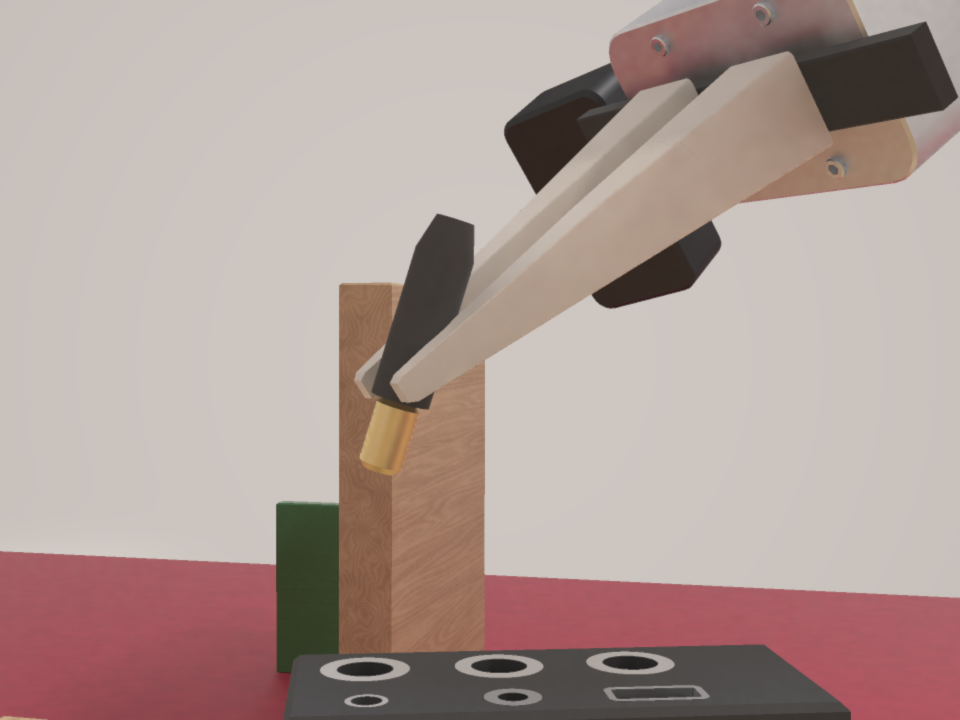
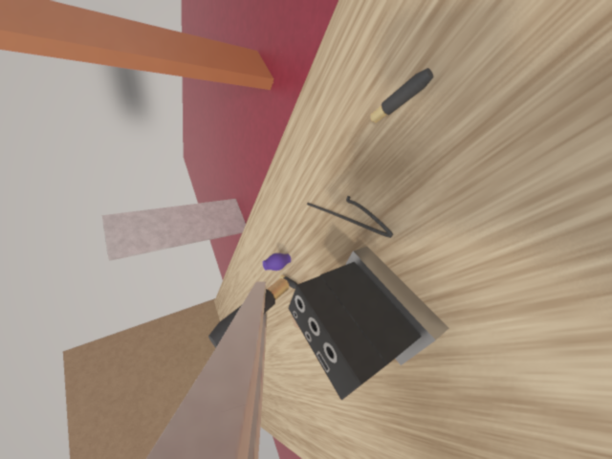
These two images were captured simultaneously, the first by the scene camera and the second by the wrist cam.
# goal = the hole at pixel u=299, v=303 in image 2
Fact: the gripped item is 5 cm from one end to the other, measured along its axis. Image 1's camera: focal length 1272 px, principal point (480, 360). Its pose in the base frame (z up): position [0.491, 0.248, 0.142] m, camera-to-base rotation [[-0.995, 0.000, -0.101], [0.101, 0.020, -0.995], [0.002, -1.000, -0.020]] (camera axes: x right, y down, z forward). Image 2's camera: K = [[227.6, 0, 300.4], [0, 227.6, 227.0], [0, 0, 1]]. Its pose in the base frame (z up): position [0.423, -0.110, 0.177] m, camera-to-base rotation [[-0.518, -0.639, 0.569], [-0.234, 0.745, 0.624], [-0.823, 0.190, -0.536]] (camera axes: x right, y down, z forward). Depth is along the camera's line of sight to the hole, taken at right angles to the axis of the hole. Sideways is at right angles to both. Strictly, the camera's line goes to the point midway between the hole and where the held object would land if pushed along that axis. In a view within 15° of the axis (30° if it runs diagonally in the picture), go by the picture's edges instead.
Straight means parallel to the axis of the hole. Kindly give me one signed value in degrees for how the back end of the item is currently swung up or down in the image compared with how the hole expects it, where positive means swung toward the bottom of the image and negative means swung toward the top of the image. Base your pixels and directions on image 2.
+17°
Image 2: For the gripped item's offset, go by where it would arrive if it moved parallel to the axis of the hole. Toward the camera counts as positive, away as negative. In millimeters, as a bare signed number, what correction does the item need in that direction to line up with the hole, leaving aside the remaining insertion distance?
-44
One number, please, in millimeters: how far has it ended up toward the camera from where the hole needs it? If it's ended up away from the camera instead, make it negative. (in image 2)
+44 mm
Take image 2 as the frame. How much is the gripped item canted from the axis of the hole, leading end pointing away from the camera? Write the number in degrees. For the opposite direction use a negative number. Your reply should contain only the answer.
4
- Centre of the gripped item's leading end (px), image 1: (378, 470)
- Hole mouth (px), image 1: (365, 669)
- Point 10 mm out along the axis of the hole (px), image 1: (365, 604)
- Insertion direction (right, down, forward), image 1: [0.00, 1.00, 0.02]
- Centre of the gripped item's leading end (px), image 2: (285, 282)
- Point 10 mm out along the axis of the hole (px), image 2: (289, 308)
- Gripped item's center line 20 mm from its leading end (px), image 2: (260, 303)
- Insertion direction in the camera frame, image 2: [0.82, -0.19, 0.54]
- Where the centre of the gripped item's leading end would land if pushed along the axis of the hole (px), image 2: (318, 270)
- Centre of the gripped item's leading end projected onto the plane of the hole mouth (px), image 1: (378, 605)
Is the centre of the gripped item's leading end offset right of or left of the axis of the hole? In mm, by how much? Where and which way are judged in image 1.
2 mm right
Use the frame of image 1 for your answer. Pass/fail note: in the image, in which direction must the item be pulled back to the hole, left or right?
Left
